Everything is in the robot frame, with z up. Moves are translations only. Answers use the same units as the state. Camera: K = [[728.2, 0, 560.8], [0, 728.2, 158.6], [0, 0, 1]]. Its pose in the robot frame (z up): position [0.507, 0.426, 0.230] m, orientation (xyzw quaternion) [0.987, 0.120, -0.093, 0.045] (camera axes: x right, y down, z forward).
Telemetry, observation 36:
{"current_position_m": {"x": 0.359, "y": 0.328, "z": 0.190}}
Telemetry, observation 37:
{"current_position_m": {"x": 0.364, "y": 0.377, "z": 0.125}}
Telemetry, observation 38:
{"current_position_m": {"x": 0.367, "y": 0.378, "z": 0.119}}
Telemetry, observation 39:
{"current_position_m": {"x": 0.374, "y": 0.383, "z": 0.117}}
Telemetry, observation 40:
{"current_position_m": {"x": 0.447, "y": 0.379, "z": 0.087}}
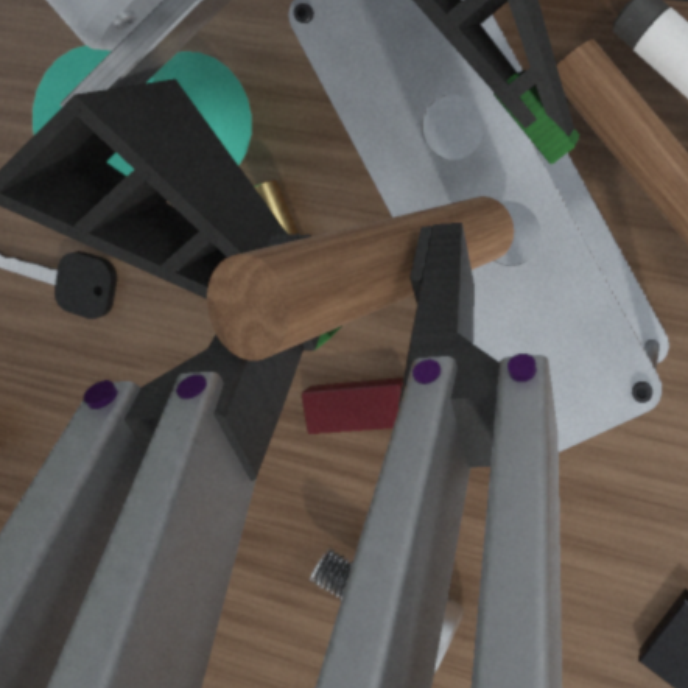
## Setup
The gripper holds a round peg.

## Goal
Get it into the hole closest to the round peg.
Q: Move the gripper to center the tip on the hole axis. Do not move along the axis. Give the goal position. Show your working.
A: Now at {"x": 0.447, "y": 0.379, "z": 0.087}
Move by {"x": 0.006, "y": -0.001, "z": 0.000}
x: 0.447 + 0.006 = 0.453
y: 0.379 - 0.001 = 0.378
z: 0.087 + 0.000 = 0.087
So: {"x": 0.453, "y": 0.378, "z": 0.087}

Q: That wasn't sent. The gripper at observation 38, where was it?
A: {"x": 0.367, "y": 0.378, "z": 0.119}
